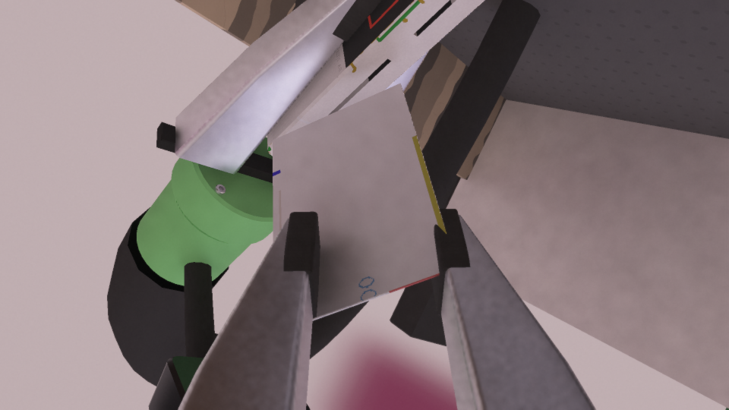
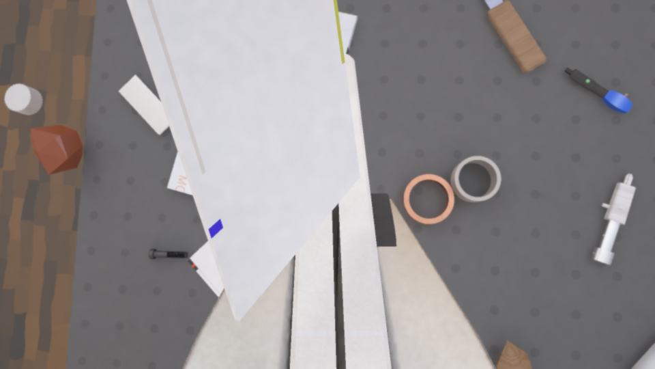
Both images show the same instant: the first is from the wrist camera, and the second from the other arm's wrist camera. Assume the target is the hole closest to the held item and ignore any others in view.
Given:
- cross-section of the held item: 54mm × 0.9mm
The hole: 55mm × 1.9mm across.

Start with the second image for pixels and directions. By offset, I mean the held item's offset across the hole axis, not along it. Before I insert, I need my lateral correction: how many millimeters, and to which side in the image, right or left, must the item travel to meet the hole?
6.6 mm, right
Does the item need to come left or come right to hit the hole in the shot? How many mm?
Right, 6.6 mm
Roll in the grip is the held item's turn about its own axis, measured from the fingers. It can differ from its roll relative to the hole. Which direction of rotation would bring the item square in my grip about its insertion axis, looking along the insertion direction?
Clockwise
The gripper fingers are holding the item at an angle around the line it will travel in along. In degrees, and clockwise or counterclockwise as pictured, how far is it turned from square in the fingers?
23 degrees, counterclockwise
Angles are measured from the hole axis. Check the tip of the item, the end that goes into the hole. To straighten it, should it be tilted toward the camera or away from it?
Away from it
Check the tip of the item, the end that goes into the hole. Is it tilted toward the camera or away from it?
Toward the camera
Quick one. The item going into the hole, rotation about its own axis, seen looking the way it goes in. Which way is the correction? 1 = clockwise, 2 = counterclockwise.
2
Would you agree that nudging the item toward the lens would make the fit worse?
No
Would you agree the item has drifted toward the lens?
No
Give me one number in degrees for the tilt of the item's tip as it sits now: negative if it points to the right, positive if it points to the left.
-9°
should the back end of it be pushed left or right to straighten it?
right
